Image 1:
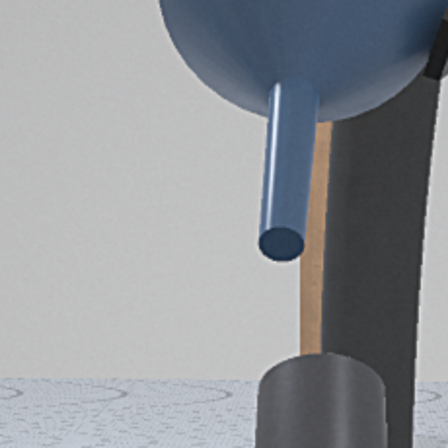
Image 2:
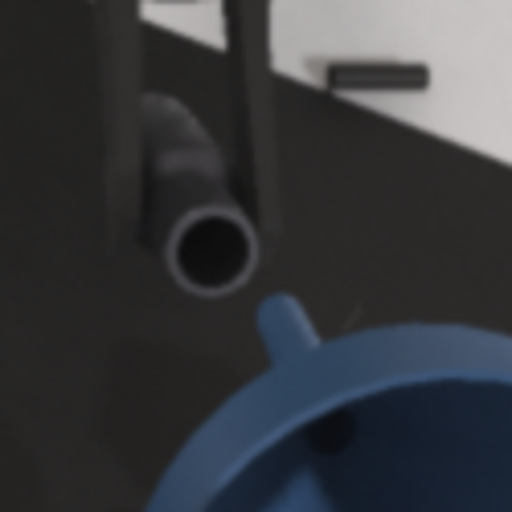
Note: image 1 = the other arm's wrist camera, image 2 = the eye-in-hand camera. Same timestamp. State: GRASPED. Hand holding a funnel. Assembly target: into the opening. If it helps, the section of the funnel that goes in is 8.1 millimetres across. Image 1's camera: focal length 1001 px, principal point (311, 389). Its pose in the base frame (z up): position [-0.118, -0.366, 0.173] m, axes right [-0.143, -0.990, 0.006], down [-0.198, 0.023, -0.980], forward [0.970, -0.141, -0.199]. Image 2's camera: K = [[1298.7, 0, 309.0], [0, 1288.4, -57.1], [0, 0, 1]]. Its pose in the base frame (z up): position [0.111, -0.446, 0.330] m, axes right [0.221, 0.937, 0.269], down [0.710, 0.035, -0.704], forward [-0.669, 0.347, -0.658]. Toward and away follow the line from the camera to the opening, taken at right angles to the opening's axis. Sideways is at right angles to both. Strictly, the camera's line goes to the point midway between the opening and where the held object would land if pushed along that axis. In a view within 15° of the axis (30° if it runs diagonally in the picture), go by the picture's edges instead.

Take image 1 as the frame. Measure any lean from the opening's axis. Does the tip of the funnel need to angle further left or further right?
Further right

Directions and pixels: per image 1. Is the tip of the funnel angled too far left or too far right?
Too far left

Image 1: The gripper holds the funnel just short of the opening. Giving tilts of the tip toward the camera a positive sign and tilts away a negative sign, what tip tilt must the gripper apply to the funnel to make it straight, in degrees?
-4°

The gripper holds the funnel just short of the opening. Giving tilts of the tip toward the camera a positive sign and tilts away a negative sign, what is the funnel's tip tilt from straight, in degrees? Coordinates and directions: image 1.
+4°

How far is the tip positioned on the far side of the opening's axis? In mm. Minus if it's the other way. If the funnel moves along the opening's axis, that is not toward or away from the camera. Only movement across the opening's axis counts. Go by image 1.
2
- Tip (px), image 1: (281, 244)
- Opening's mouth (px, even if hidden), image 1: (321, 390)
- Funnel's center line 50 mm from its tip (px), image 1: (298, 50)
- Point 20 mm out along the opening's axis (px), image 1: (322, 270)
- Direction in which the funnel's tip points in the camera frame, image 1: [-0.04, 0.76, -0.65]
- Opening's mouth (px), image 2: (213, 252)
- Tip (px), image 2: (278, 315)
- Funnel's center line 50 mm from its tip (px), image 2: (359, 493)
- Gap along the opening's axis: 26 mm
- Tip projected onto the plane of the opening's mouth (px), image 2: (245, 264)
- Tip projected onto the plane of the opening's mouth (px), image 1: (274, 397)

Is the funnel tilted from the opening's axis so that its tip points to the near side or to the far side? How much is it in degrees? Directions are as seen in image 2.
Near side, 2°

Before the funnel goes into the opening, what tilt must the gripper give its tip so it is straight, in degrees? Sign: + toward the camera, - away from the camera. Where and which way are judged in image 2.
-2°
